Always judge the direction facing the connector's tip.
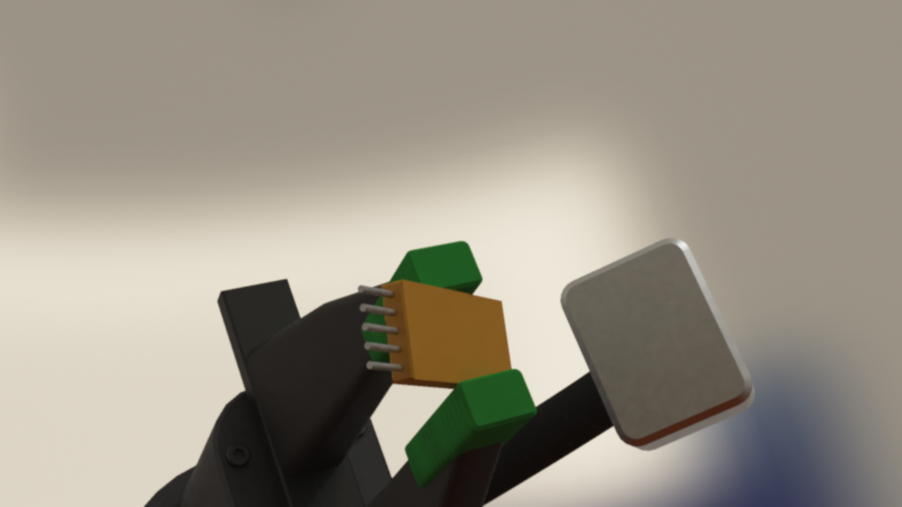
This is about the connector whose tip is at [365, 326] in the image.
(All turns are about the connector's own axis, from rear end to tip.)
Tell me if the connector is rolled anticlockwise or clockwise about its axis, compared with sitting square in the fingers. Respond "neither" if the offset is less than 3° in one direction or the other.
Clockwise
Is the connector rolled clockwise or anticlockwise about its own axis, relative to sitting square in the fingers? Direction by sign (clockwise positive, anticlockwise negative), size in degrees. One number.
+15
